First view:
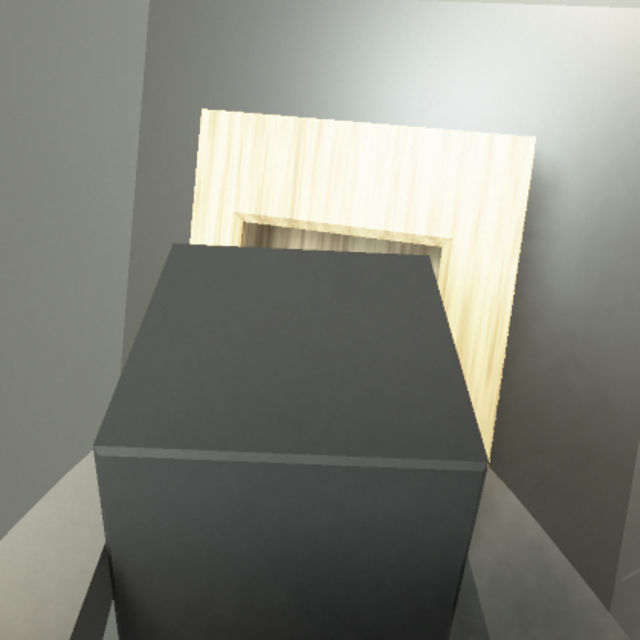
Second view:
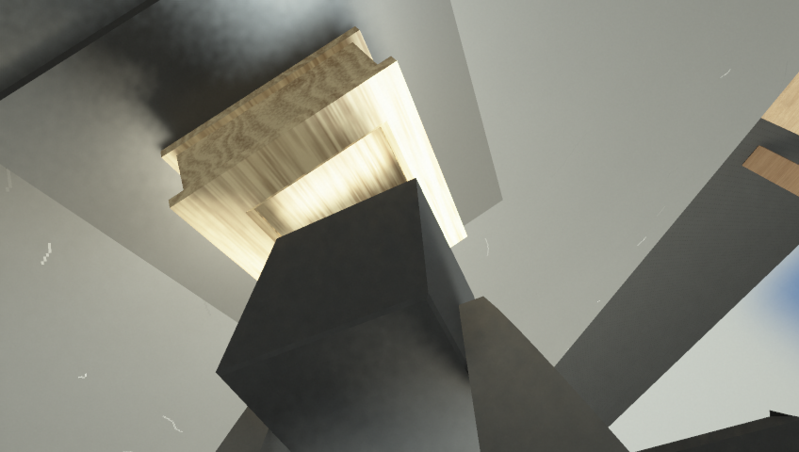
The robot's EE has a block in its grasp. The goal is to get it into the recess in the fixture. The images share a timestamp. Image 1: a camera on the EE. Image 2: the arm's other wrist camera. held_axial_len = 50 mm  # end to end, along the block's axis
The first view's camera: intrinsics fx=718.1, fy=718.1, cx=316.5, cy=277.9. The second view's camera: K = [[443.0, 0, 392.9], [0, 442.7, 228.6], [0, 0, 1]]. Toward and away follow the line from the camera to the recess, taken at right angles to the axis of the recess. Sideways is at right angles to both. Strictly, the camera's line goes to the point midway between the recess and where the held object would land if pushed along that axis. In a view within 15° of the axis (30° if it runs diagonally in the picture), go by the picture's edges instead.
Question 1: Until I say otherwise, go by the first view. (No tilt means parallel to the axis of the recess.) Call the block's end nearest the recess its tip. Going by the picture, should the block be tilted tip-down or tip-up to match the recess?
tip-down
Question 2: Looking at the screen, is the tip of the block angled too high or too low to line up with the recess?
Too high
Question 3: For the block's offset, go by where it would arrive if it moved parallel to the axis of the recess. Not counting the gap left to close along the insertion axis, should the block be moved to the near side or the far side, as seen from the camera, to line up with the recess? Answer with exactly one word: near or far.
far
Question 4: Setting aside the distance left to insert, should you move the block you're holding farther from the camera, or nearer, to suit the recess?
Farther
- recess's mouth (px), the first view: [325, 336]
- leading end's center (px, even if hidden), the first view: [296, 352]
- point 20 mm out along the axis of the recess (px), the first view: [295, 354]
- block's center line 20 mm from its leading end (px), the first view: [293, 425]
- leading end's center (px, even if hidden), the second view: [379, 267]
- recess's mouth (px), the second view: [351, 215]
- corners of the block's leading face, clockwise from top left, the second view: [280, 238], [414, 179], [470, 293], [350, 337]
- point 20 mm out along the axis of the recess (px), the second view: [376, 256]
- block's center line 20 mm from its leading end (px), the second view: [376, 311]
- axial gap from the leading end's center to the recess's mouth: 23.0 mm
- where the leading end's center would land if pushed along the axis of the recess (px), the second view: [350, 219]
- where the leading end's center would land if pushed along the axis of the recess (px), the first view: [330, 331]
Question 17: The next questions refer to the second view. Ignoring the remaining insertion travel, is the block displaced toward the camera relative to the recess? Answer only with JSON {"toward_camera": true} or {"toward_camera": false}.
{"toward_camera": false}
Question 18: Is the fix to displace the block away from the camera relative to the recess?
No
